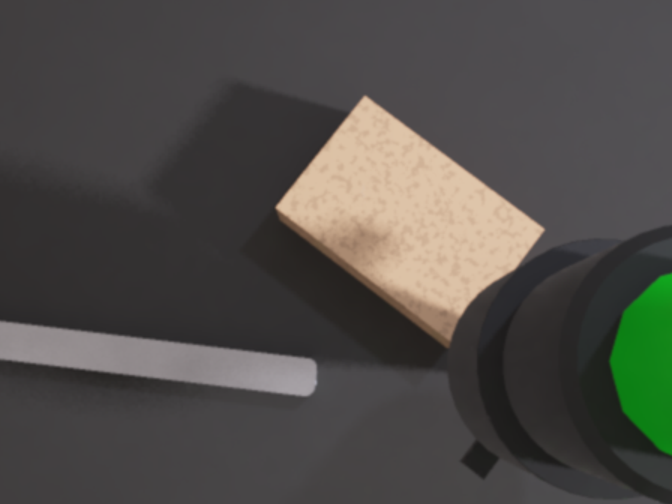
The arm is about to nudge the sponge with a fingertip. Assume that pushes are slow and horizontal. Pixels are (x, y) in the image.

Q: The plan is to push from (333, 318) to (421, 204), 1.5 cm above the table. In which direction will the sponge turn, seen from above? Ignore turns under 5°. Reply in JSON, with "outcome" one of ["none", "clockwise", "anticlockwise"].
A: {"outcome": "none"}
